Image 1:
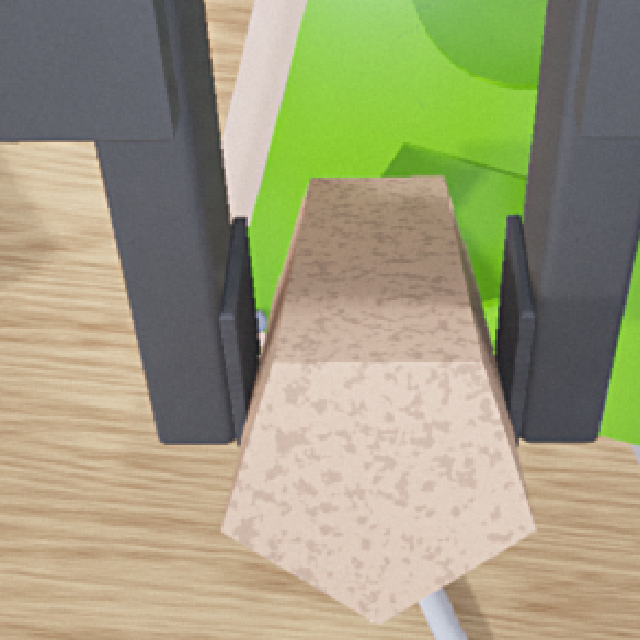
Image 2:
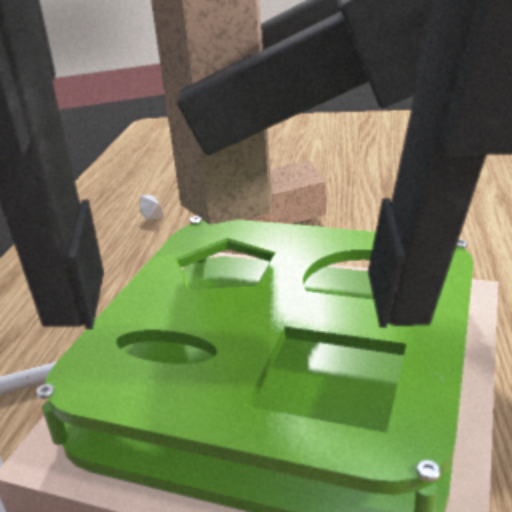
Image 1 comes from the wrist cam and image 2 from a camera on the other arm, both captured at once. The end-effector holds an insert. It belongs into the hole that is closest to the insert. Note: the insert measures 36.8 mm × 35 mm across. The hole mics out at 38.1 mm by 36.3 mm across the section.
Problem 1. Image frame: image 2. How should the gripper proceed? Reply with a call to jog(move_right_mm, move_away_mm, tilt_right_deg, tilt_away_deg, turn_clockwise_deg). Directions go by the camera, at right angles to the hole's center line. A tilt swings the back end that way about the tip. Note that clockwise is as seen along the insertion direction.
jog(-4.6, -11.9, 0, 0, 16)
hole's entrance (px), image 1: [441, 244]
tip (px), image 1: [377, 264]
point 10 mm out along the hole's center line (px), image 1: [444, 261]
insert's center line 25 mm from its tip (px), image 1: [377, 317]
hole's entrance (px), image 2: [224, 263]
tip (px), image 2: [229, 202]
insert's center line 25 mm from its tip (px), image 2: [223, 140]
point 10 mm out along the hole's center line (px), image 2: [221, 240]
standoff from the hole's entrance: 19.9 mm
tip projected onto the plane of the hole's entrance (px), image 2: [234, 247]
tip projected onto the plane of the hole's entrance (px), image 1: [377, 229]
